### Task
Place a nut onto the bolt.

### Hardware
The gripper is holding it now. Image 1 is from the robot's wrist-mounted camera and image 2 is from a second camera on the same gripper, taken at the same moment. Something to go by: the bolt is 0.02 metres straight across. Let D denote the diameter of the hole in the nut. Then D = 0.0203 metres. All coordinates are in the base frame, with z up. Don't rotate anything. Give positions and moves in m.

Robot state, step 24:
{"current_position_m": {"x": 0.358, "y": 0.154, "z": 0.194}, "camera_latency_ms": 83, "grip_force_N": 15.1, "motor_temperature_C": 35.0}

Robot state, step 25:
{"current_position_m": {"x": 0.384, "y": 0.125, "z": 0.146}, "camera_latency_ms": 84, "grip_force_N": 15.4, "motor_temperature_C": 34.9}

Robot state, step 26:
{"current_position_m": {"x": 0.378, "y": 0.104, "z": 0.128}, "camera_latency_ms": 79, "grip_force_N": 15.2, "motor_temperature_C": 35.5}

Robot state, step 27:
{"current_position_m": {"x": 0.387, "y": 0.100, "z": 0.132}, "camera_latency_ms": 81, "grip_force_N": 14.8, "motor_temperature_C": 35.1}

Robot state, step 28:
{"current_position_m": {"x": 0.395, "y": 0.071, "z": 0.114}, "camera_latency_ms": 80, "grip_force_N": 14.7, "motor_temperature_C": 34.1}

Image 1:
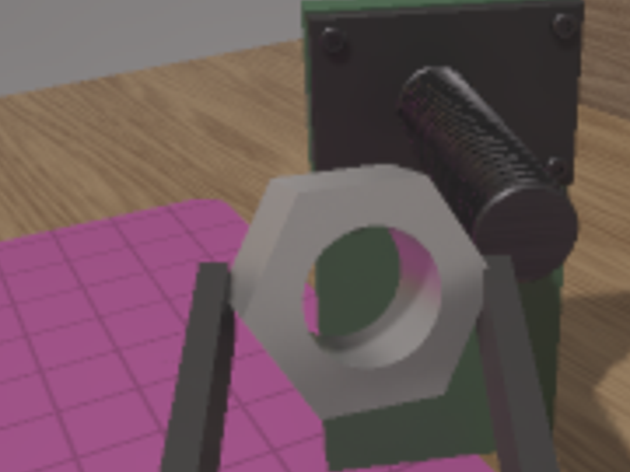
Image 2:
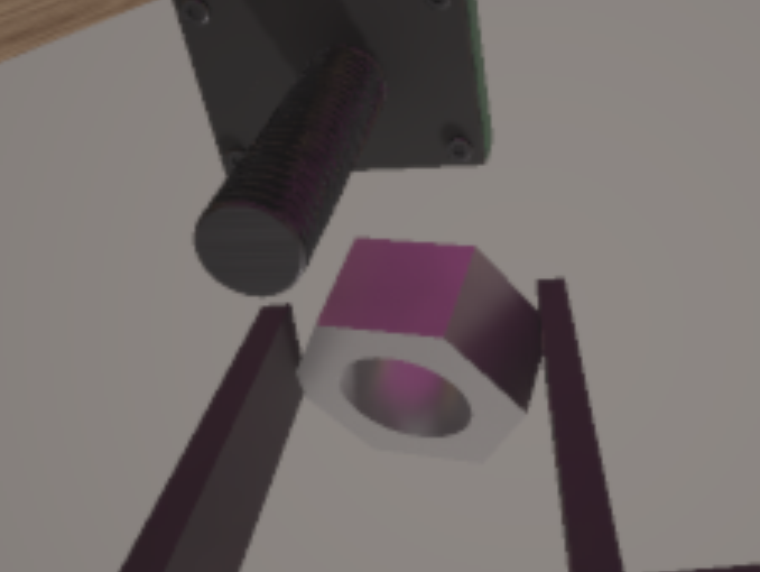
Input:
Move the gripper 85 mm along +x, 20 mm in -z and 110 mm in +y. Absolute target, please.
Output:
{"x": 0.480, "y": 0.181, "z": 0.094}
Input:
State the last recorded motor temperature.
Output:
34.1 C
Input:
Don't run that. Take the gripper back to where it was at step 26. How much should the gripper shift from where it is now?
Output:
{"x": -0.017, "y": 0.033, "z": 0.014}
